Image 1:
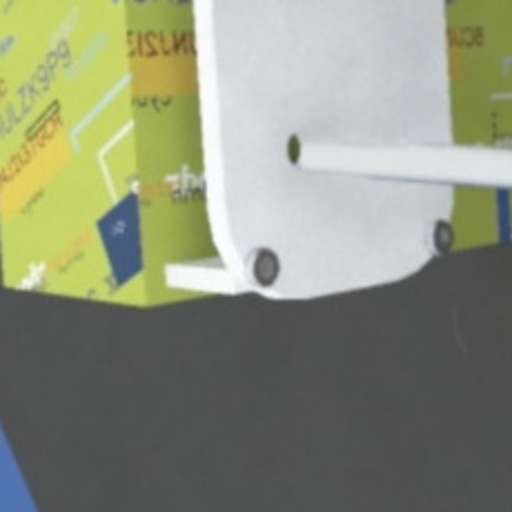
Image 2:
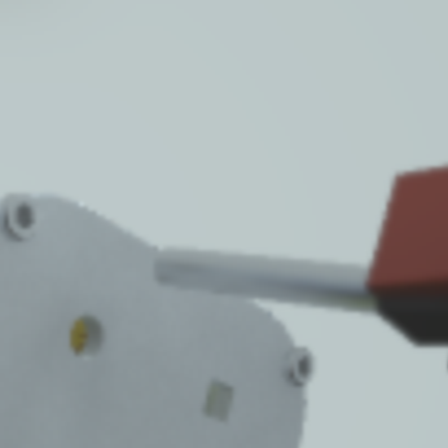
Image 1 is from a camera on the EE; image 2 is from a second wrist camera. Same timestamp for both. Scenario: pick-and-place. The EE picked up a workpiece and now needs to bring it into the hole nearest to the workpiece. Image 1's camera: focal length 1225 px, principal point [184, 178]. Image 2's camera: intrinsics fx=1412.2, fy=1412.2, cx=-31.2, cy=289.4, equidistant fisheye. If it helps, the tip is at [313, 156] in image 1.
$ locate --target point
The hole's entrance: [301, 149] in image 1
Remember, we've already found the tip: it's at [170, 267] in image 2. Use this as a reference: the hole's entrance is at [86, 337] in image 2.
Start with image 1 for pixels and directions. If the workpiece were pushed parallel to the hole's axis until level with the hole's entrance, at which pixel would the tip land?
[254, 157]
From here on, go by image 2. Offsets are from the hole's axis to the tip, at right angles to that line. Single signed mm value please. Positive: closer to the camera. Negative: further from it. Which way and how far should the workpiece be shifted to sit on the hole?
2.4
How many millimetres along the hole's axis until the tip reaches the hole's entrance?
11.3 mm
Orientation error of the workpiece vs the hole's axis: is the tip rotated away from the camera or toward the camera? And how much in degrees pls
6° away
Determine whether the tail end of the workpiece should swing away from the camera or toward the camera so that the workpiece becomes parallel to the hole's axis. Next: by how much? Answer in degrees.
6° away
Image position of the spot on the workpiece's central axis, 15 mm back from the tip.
[259, 277]
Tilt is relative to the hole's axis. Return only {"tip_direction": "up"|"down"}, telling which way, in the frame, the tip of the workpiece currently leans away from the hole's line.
{"tip_direction": "up"}
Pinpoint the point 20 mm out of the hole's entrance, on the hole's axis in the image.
[210, 341]
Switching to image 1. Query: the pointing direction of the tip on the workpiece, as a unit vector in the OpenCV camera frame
[-0.70, -0.06, 0.72]
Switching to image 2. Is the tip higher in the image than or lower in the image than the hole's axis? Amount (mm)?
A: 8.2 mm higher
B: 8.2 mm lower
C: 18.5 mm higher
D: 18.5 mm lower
A
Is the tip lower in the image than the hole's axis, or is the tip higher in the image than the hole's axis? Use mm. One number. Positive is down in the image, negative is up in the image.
-8.2
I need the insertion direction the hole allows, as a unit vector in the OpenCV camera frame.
[-0.61, 0.00, 0.80]
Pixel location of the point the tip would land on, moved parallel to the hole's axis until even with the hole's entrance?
[102, 268]
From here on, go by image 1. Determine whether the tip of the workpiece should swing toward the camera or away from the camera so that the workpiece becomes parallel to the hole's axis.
Away
